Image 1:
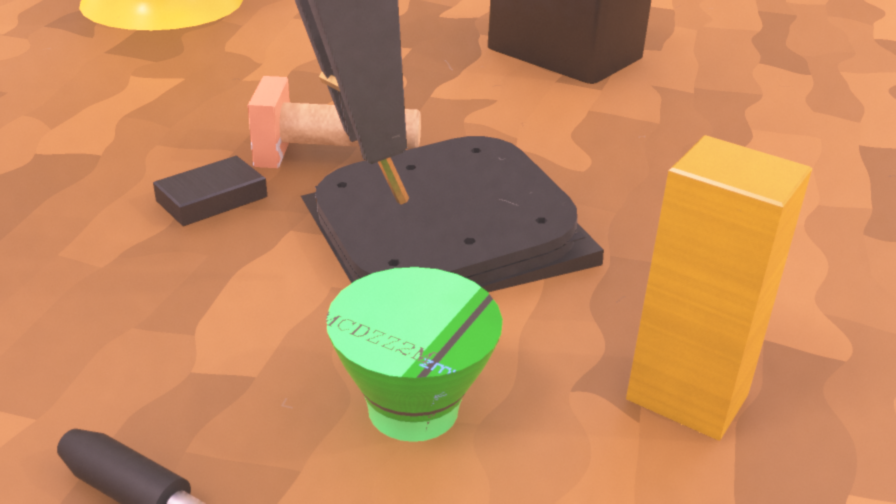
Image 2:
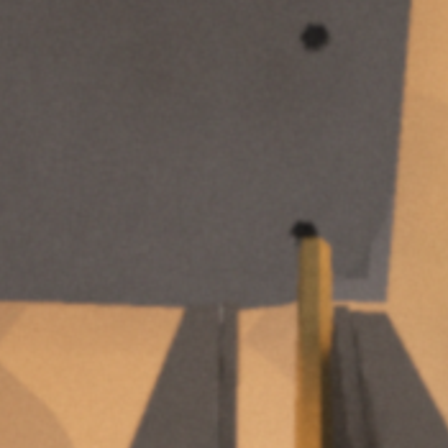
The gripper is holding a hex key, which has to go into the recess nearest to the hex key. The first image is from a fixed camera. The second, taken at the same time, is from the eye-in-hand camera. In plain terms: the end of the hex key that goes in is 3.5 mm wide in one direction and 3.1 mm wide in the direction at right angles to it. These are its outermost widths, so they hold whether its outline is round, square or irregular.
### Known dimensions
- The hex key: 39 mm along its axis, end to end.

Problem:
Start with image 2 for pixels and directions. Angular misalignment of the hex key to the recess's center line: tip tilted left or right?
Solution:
right

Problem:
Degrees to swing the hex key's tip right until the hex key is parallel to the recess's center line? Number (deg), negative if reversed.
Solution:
-5

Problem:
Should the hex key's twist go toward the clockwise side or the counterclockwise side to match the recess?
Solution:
clockwise

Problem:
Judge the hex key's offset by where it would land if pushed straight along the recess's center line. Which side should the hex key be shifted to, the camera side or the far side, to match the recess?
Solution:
The far side, 4.2 mm.

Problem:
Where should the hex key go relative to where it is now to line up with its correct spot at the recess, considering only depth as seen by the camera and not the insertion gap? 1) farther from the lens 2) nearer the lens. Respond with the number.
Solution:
1

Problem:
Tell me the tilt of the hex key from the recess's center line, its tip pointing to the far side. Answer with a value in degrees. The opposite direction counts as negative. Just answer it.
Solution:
-16

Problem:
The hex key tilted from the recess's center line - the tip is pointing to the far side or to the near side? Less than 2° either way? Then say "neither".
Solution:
near side
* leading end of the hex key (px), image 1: [403, 200]
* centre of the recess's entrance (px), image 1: [394, 262]
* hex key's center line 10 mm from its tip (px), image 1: [390, 172]
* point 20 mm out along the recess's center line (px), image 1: [388, 204]
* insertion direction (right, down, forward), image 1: [0.04, 0.81, 0.59]
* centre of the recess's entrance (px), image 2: [303, 233]
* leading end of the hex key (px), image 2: [314, 249]
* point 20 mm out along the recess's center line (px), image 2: [311, 287]
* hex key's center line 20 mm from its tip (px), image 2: [313, 366]
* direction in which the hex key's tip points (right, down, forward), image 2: [0.04, -0.62, 0.79]
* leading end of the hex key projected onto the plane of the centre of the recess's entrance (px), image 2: [306, 200]
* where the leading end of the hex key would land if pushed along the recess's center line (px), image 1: [407, 258]
